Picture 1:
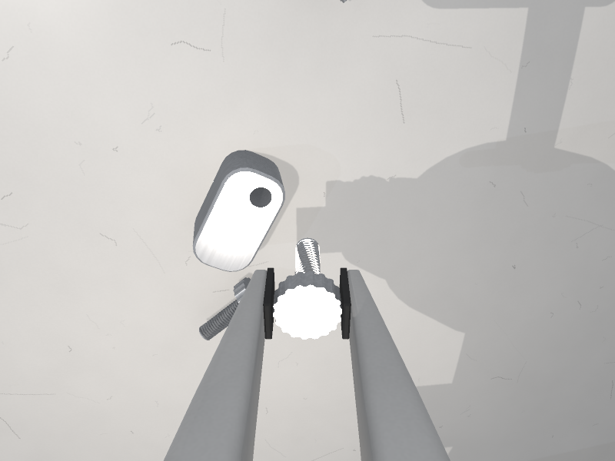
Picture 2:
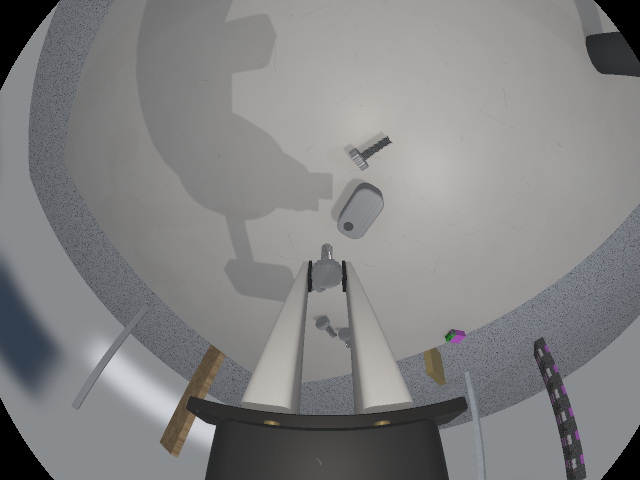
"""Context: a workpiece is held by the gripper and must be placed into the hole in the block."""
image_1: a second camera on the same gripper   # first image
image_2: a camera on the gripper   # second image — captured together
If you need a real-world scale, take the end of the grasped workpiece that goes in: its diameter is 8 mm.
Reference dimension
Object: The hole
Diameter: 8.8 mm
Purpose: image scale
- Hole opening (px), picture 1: [260, 197]
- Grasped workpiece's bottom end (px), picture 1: [307, 247]
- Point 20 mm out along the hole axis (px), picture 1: [264, 221]
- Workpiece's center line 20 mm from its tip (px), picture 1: [307, 283]
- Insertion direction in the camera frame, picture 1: [-0.16, -0.49, 0.86]
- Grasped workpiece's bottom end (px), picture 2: [326, 247]
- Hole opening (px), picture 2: [348, 226]
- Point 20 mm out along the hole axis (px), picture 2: [346, 237]
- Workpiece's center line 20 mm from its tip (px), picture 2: [326, 264]
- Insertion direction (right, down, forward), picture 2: [0.16, -0.51, 0.85]
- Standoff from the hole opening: 38.2 mm
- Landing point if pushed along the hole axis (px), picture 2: [333, 224]
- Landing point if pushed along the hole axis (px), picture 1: [292, 197]
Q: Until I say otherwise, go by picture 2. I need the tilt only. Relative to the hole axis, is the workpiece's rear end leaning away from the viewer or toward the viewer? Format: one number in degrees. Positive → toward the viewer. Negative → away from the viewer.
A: +2
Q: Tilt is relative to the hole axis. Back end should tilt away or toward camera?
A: away
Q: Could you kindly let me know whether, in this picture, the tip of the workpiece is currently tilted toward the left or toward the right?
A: The tip is tilted toward the left.
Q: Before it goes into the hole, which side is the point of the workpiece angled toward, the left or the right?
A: It's angled toward the left.
